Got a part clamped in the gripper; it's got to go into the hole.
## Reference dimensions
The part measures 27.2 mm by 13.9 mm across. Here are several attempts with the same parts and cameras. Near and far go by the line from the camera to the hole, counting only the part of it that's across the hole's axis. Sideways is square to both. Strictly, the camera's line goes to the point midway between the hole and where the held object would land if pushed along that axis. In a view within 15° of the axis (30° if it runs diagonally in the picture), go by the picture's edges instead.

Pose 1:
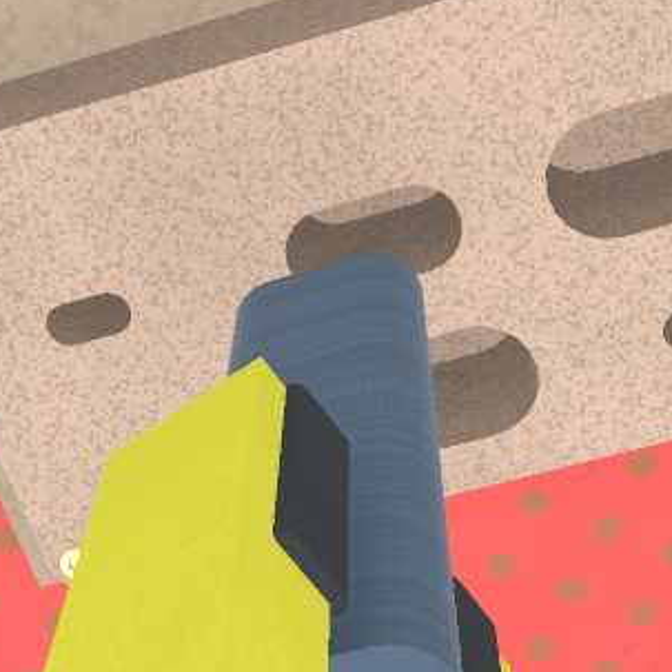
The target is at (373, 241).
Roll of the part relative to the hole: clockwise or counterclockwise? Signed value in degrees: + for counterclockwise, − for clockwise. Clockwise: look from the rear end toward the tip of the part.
1
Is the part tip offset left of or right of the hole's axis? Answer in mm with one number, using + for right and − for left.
-6.4
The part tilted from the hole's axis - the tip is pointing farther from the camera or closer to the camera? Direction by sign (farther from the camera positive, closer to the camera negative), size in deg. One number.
-1
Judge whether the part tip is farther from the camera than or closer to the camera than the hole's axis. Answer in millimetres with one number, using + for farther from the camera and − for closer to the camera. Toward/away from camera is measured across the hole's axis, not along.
2.5
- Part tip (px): (329, 311)
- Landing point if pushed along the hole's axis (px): (331, 256)
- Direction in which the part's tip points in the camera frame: [0.00, -0.50, 0.87]

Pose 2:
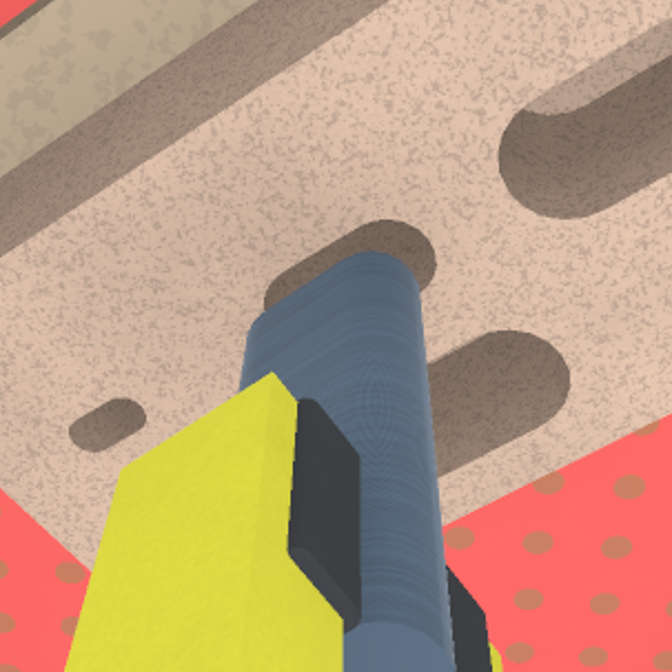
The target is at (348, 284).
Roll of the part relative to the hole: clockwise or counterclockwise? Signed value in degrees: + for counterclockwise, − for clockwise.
0
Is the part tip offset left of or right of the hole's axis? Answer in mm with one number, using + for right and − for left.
-2.0
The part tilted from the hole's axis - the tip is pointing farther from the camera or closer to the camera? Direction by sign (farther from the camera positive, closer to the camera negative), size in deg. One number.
10
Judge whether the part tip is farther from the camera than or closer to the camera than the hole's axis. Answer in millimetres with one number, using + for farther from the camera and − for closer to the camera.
1.3
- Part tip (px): (332, 322)
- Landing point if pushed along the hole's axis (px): (334, 291)
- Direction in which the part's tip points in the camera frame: [0.00, -0.47, 0.88]

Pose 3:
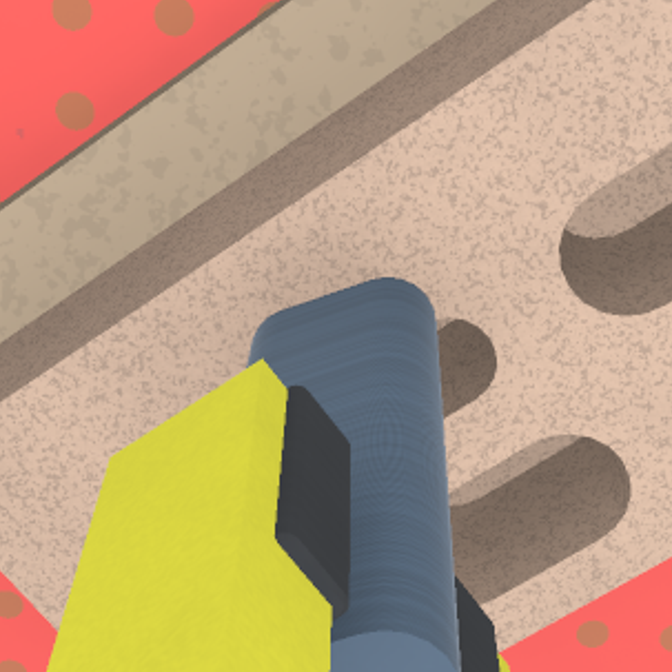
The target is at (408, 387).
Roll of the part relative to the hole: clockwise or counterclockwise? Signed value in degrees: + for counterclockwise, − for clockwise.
-15
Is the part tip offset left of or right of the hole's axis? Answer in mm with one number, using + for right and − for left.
-9.4
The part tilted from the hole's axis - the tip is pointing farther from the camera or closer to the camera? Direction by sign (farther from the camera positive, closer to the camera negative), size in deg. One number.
1
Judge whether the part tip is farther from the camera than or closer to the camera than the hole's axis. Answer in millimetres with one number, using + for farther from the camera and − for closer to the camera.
-8.0
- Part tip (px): (343, 338)
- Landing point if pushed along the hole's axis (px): (343, 337)
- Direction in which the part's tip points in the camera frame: [0.02, -0.45, 0.89]

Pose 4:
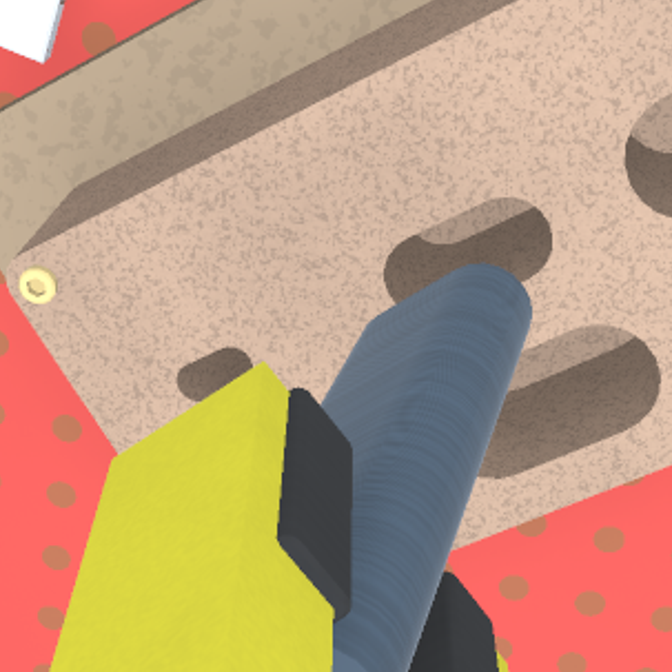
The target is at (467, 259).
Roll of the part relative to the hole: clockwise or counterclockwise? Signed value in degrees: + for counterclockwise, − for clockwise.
8
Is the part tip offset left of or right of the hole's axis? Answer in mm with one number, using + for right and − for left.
-1.8
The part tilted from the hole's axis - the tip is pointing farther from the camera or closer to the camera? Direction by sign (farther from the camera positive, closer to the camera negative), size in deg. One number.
-1
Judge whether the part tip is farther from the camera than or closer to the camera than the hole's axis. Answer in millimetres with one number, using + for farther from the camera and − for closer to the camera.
1.2
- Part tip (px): (443, 332)
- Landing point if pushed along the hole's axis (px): (454, 264)
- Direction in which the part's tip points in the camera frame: [0.24, -0.47, 0.85]

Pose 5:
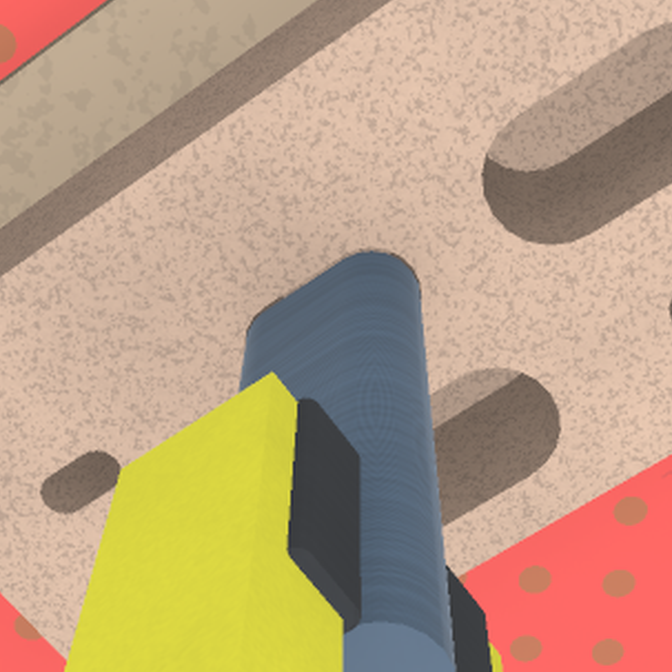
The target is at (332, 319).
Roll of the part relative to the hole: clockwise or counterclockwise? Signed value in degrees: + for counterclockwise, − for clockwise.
0
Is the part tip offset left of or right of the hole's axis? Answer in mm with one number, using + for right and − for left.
0.0
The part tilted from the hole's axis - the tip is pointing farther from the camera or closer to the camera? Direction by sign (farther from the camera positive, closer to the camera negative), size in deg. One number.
0
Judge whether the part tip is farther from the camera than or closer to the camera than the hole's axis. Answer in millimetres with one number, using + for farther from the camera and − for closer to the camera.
0.0
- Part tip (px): (332, 322)
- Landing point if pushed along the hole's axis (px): (332, 319)
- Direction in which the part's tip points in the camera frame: [0.00, -0.47, 0.88]

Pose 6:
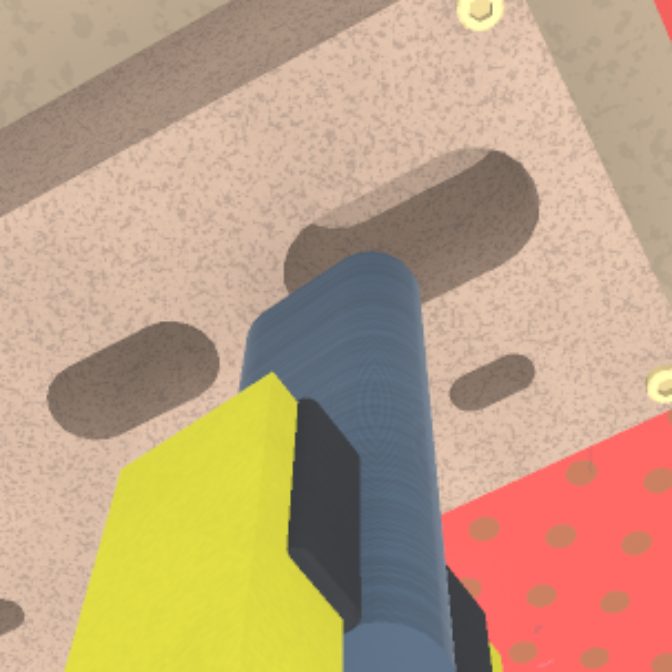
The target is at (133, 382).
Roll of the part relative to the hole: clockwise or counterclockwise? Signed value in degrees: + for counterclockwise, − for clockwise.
7
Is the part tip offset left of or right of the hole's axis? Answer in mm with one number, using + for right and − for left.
29.0
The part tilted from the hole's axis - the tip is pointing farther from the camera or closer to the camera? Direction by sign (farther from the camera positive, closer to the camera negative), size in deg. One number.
7
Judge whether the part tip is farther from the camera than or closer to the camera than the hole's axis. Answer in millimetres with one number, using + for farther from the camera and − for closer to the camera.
-13.7
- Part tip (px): (332, 322)
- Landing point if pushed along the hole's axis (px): (329, 299)
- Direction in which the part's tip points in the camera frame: [0.00, -0.47, 0.88]

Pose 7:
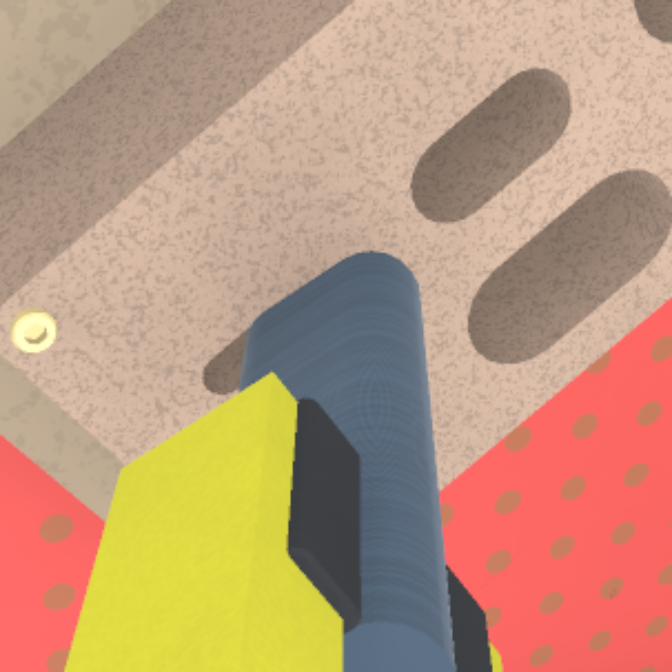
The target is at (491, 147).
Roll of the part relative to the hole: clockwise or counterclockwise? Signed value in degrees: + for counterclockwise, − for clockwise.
0
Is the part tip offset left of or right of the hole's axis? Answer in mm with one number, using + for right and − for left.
-33.4
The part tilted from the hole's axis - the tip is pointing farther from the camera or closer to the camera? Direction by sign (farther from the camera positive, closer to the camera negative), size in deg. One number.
22
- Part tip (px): (332, 322)
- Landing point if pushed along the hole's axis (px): (319, 306)
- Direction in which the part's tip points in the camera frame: [0.00, -0.47, 0.88]
